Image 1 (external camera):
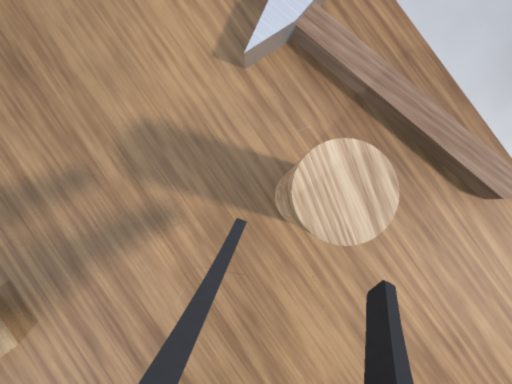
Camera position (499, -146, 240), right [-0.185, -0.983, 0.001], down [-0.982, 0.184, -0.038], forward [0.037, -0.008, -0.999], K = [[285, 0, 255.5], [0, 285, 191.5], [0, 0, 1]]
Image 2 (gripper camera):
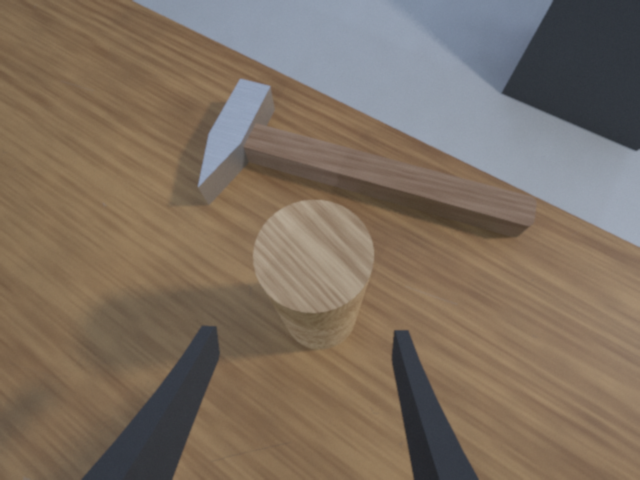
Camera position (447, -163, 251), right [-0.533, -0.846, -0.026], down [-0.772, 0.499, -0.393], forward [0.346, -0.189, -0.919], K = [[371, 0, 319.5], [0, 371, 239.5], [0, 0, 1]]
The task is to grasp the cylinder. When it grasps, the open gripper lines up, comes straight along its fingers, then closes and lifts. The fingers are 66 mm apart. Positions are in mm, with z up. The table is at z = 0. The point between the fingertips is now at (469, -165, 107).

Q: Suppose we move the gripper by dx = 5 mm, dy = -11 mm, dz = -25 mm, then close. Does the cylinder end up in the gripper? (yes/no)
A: no

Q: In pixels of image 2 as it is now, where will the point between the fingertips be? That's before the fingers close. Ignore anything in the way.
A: (323, 327)

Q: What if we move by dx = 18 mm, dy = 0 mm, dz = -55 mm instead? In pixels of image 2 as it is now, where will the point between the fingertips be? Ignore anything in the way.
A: (293, 326)

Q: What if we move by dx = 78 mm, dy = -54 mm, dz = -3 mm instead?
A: (316, 142)

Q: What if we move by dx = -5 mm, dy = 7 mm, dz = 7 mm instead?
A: (293, 362)

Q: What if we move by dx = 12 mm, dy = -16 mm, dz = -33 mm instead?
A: (324, 311)
